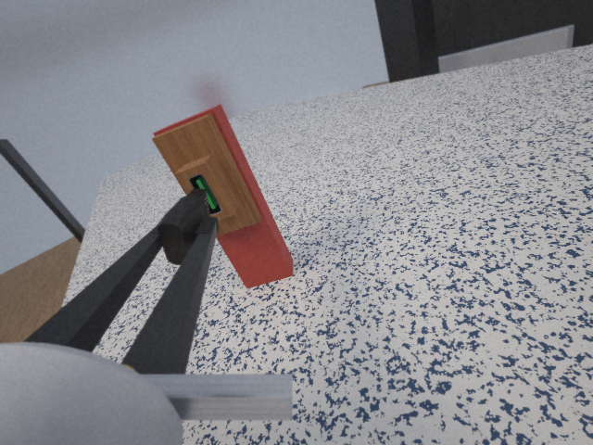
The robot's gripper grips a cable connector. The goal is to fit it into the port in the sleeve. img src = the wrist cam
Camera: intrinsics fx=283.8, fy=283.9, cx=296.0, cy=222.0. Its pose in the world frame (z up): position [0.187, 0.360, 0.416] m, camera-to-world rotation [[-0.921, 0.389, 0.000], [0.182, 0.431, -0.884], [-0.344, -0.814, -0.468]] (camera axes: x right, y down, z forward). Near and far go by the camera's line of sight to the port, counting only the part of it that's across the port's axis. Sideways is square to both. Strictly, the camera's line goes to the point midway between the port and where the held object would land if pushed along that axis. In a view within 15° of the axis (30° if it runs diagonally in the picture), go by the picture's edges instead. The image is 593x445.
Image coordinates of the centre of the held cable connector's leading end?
(202, 208)

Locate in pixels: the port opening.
(205, 195)

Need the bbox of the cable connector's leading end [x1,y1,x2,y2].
[192, 188, 212, 226]

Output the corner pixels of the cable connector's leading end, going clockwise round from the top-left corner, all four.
(192, 188), (205, 188), (212, 226), (200, 226)

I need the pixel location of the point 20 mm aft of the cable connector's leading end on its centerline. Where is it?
(188, 226)

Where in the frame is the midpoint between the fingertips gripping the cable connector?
(191, 223)

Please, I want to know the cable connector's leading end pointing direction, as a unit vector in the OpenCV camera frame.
[0.10, -0.53, 0.84]

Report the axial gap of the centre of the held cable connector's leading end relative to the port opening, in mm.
11.7

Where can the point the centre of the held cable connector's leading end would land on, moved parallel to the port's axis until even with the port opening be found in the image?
(208, 199)

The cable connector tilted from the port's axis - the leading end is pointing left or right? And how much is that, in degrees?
3 degrees right

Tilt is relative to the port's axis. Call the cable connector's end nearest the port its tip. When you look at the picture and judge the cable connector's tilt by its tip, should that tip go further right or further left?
The tip should go further left.

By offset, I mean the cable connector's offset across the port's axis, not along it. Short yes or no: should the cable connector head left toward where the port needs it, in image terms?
Yes

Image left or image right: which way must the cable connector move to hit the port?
Image left

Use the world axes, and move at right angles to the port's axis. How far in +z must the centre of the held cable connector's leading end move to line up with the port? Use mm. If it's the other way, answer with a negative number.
3.1

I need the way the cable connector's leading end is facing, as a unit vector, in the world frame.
[-0.30, -0.95, 0.00]

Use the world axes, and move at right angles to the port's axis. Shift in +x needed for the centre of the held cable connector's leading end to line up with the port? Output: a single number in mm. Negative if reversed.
0.0

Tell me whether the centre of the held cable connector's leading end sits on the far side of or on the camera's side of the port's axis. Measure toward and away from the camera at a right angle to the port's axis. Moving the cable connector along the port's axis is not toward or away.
far side

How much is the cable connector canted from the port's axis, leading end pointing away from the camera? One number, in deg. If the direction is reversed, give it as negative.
-5

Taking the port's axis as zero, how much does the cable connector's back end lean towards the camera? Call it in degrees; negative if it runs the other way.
-5

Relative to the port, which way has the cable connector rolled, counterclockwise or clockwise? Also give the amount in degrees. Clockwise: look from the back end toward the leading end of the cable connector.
20 degrees clockwise

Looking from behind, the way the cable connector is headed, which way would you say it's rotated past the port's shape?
Clockwise.

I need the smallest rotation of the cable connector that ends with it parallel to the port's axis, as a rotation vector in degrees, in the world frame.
[0, 0, 6]

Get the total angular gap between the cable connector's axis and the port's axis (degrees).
6
